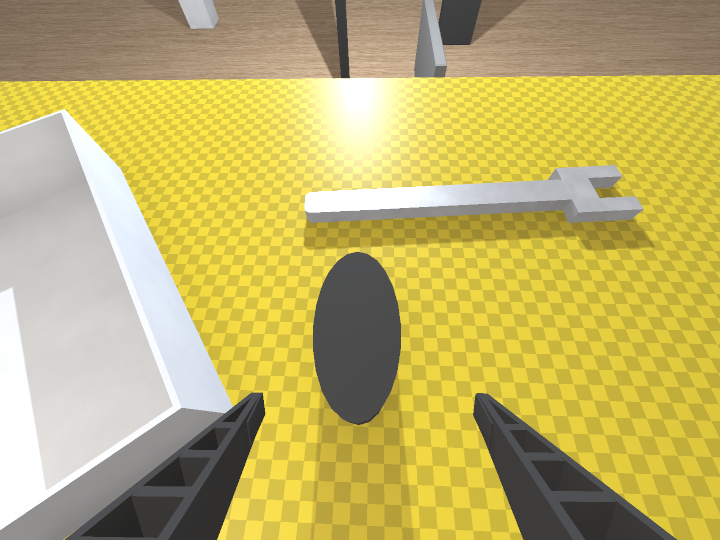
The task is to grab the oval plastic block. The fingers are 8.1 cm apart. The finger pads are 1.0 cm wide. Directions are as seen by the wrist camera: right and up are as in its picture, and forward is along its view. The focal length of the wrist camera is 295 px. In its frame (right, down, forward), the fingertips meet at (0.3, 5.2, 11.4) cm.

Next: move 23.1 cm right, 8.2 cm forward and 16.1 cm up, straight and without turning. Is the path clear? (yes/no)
yes
